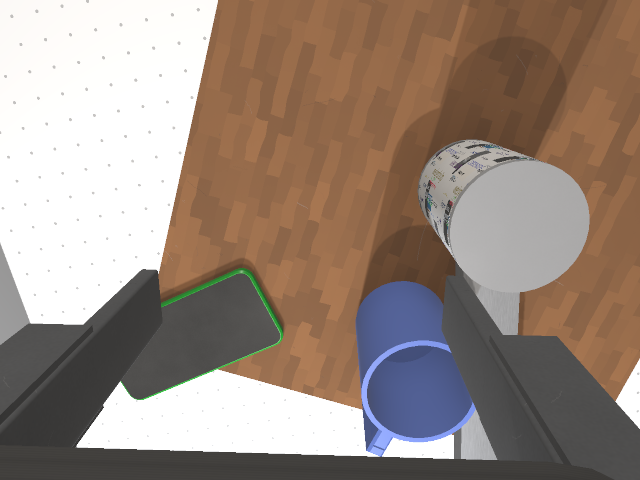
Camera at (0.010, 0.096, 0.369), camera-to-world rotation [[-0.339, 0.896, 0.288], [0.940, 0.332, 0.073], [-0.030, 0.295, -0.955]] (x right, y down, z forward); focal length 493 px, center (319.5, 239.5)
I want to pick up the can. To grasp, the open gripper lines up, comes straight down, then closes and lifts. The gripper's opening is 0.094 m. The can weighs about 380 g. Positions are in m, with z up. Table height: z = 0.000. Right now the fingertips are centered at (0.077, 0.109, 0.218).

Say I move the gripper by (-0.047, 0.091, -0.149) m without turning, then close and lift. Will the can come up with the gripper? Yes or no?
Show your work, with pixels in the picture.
Open fingertips: (406, 179) and (562, 182)
Their height above the table: 0.069 m
Way in: clear.
The fingers overlap it by 0.041 m from their tips.
Width at the pads: 0.070 m
Once gripped, the pads press on it about 15° from head-on.
Weight: about 380 g
Center of mass: (488, 205), 0.019 m horizontally from the middle of where it's gripped
The pads can hold that.
Answer: Yes
